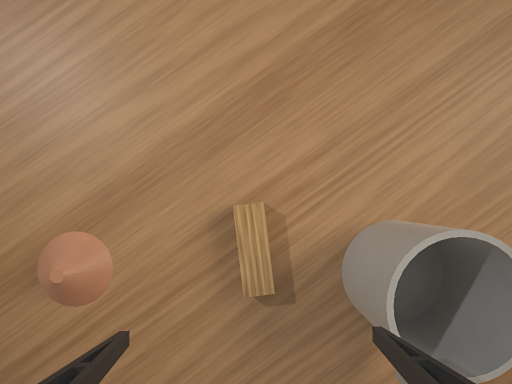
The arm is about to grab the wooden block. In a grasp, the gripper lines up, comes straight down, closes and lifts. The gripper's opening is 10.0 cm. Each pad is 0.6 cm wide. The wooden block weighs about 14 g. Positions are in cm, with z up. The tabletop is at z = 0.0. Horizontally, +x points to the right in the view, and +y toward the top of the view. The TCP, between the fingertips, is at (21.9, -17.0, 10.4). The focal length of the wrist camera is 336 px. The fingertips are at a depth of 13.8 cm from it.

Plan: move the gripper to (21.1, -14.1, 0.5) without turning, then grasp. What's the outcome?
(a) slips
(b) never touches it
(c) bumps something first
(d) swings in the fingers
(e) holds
e

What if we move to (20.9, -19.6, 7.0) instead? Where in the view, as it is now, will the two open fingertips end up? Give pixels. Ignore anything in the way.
(133, 362) and (328, 358)

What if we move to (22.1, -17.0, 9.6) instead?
(140, 330) and (369, 326)
